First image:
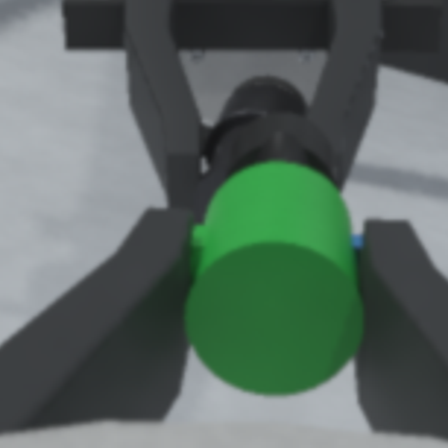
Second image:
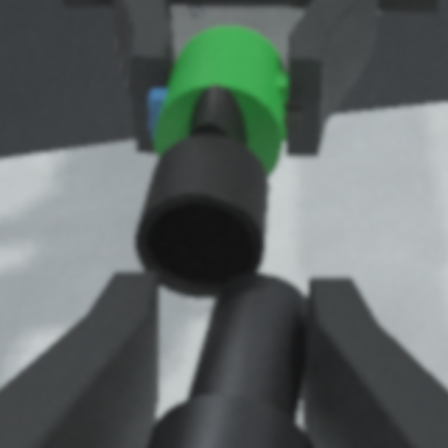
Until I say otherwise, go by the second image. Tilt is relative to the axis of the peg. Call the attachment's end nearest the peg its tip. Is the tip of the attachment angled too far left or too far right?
Too far right

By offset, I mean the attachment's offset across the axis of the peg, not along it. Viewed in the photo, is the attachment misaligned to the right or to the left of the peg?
Left

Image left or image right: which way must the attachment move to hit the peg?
Image right

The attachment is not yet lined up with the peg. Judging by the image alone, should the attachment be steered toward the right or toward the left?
Toward the right

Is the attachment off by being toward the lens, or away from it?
Toward the lens, 8.8 mm.
